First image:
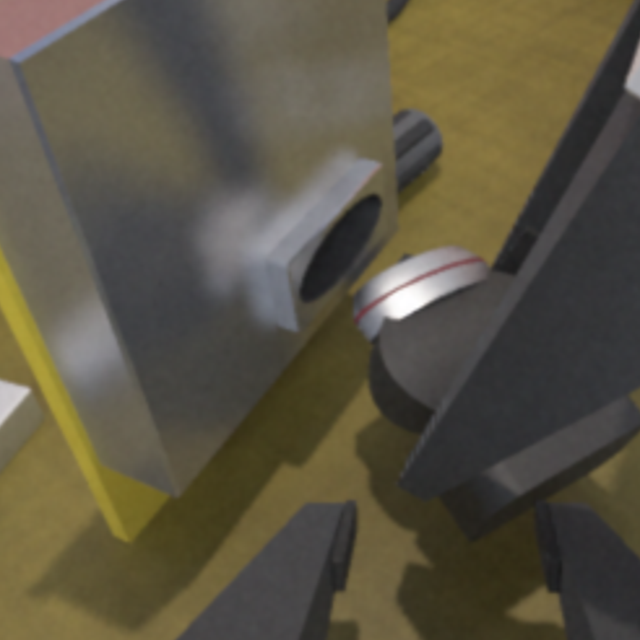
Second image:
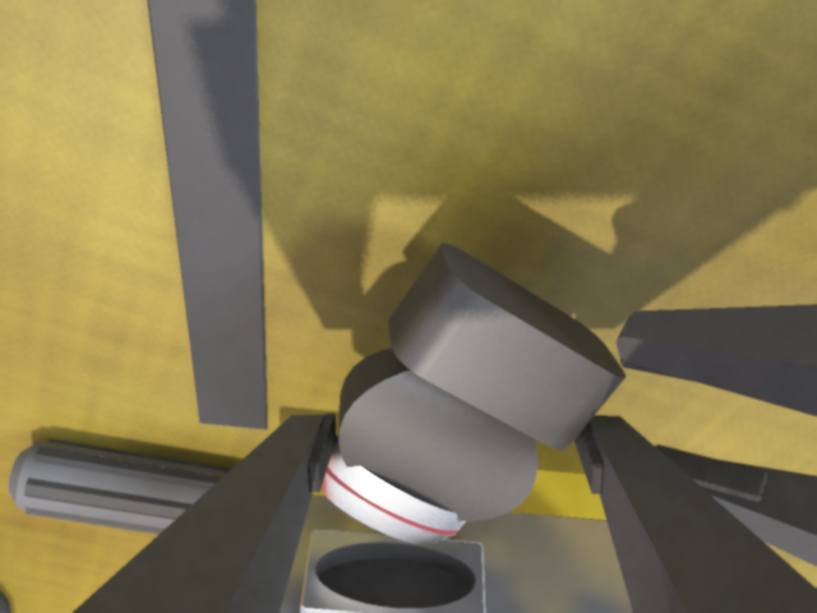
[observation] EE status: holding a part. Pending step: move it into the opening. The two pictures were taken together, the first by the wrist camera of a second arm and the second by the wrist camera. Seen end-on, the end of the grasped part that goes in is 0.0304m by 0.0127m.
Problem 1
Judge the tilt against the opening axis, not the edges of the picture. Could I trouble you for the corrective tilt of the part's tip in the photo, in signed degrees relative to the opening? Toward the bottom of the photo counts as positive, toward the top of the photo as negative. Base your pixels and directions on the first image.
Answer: +34°

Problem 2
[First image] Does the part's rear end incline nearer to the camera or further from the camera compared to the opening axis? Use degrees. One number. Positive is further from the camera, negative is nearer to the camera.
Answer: -7

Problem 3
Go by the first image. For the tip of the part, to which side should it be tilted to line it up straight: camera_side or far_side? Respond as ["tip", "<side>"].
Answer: ["tip", "camera_side"]

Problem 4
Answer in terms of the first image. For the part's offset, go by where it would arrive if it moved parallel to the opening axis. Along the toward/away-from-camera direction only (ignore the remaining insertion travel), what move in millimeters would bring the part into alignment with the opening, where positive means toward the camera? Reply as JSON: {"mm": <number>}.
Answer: {"mm": 7.4}

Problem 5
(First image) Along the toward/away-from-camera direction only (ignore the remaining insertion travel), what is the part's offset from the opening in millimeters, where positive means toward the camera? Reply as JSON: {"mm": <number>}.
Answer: {"mm": -7.4}

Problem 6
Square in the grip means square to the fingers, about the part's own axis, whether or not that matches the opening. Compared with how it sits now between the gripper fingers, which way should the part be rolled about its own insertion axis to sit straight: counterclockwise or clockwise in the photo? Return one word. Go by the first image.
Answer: clockwise

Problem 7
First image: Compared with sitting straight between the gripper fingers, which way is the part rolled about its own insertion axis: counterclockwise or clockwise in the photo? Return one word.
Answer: counterclockwise

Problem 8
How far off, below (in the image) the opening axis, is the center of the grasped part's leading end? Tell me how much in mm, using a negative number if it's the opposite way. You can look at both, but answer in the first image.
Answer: 1.3

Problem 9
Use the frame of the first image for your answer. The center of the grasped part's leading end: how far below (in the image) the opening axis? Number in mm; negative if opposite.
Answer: 1.3
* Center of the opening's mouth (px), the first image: (343, 246)
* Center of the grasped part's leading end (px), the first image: (409, 273)
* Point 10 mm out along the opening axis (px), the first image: (390, 260)
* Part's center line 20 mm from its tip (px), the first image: (467, 354)
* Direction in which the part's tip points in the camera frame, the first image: [-0.54, -0.78, 0.32]
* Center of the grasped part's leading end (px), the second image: (378, 512)
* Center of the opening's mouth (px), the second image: (395, 574)
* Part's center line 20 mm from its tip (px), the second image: (438, 433)
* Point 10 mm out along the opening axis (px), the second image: (400, 547)
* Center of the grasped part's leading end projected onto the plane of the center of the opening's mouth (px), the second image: (374, 543)
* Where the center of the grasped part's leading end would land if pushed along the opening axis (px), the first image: (357, 257)

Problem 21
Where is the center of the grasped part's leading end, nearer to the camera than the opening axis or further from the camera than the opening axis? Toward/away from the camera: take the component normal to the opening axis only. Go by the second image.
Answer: Further

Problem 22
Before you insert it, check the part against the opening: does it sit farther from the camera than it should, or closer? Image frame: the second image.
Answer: Farther

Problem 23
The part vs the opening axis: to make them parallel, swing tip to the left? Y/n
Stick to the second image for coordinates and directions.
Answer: No

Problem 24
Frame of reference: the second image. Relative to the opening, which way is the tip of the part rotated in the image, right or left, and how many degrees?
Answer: Left, 26 degrees
